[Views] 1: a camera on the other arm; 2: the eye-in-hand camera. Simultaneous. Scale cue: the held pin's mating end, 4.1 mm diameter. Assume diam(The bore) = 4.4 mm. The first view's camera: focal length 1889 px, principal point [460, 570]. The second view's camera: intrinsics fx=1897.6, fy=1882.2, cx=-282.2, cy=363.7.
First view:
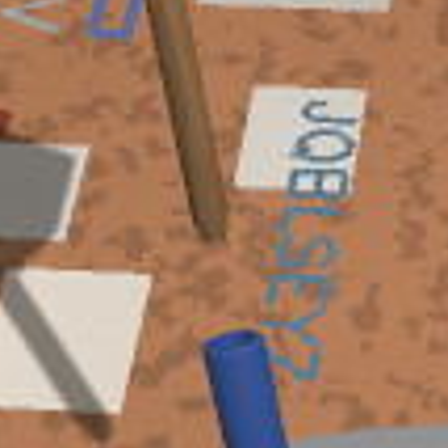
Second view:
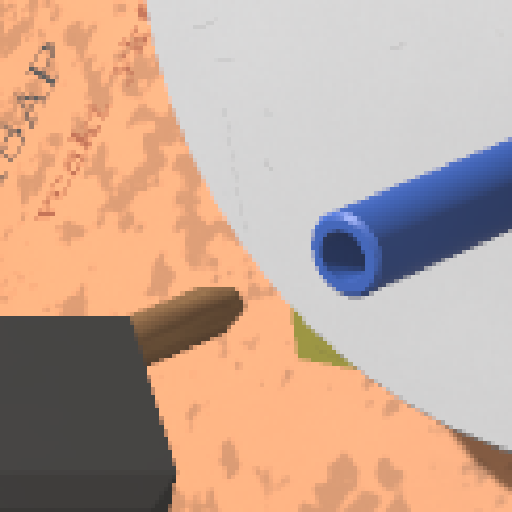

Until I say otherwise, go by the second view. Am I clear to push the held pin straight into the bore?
Not yet. Move the held pin 1 mm towards the camera. Then slide it straight in.
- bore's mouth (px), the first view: [232, 340]
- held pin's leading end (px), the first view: [215, 240]
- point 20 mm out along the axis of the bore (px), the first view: [193, 165]
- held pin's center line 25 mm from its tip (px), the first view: [166, 8]
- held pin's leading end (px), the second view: [232, 301]
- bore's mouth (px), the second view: [342, 256]
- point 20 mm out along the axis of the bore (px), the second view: [156, 336]
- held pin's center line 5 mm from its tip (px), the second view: [184, 321]
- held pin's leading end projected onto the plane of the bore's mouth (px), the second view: [337, 257]
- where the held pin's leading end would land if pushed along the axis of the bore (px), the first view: [237, 338]
